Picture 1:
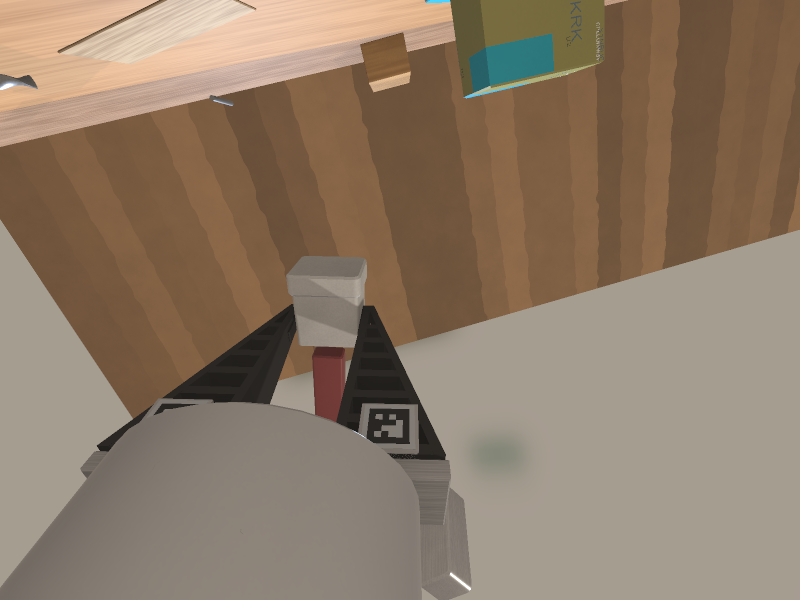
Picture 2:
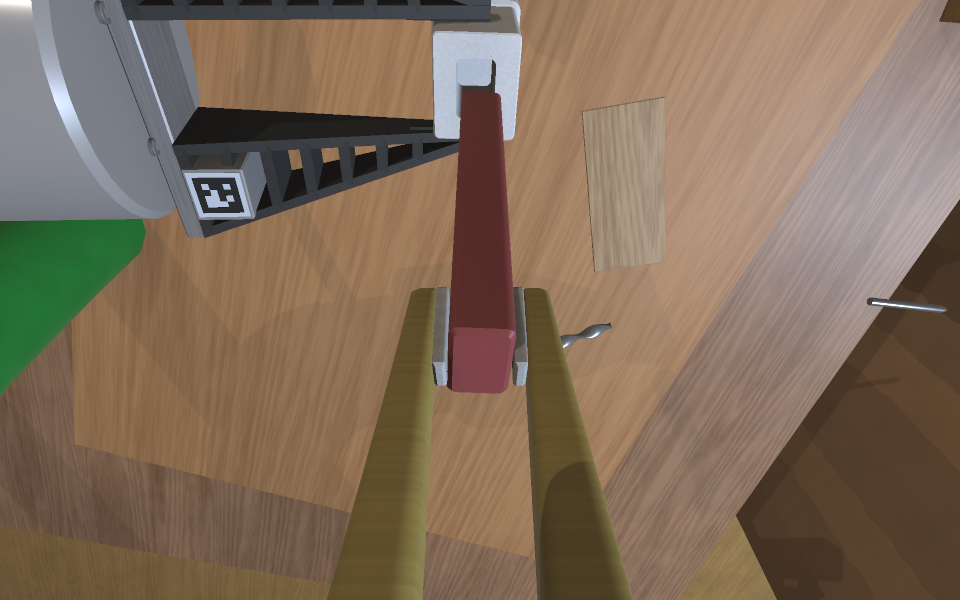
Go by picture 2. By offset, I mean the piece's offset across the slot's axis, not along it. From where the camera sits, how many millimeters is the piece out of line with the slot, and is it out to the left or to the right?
1 mm, to the right
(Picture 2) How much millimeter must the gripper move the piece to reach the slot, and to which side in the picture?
1 mm to the left
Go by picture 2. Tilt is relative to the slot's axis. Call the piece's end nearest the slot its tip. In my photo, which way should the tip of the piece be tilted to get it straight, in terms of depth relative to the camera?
Away from the camera
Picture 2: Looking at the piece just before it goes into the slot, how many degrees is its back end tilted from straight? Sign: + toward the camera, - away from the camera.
-3°
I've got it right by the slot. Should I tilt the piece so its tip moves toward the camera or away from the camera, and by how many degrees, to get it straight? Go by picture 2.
Tip away from the camera, 3°
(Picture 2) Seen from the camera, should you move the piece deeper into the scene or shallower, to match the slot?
Shallower
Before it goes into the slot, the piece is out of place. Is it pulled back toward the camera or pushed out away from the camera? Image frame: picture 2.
Pushed out
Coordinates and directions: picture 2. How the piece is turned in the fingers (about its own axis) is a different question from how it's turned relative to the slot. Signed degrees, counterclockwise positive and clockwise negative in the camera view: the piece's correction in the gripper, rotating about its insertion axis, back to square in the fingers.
3°
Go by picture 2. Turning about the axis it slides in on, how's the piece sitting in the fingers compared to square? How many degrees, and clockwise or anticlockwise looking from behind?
3 degrees clockwise
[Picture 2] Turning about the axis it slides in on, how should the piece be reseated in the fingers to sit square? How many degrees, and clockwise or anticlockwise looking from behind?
3 degrees anticlockwise
